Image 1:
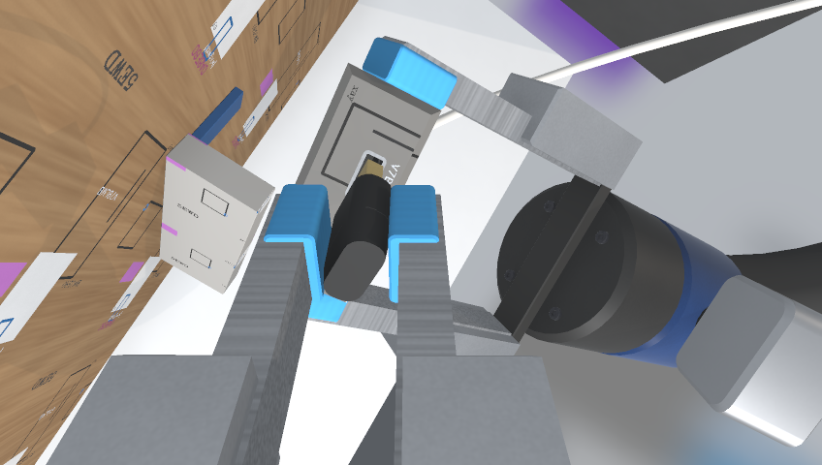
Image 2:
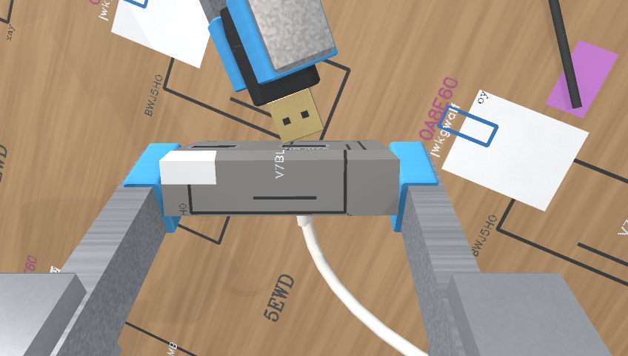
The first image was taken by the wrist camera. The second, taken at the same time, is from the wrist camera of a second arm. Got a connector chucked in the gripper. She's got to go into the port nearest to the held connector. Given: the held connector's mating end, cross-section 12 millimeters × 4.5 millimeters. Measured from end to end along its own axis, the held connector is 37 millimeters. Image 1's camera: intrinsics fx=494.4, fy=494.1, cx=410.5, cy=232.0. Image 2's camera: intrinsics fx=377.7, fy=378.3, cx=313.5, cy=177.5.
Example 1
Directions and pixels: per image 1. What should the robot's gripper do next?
Tilt the connector's tail end 3° right and 21° up in the image, pivoting on its leading end. Twist it 2° counterclockwise, as seen from its tail end. Then push it straight in.

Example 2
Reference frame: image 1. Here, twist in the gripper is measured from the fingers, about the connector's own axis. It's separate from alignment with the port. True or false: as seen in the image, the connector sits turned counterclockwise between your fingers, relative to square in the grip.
False

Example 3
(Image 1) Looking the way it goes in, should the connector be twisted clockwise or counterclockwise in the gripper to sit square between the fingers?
It should be twisted counterclockwise in the gripper.
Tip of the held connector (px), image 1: (365, 179)
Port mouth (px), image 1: (365, 177)
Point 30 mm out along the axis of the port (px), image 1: (362, 202)
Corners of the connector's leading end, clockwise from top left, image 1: (368, 158), (383, 165), (363, 199), (348, 193)
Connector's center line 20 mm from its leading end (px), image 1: (359, 224)
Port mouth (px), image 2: (304, 146)
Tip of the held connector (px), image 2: (303, 135)
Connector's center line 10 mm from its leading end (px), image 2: (290, 101)
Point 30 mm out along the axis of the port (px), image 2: (302, 32)
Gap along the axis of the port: 0.0029 m
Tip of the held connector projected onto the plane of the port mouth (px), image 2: (303, 146)
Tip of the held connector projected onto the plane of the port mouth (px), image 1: (365, 177)

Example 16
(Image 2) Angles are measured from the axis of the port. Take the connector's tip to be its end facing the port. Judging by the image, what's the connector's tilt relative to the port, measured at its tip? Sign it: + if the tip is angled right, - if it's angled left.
20°

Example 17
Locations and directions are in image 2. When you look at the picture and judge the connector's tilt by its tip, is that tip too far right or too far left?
The tip is too far right.
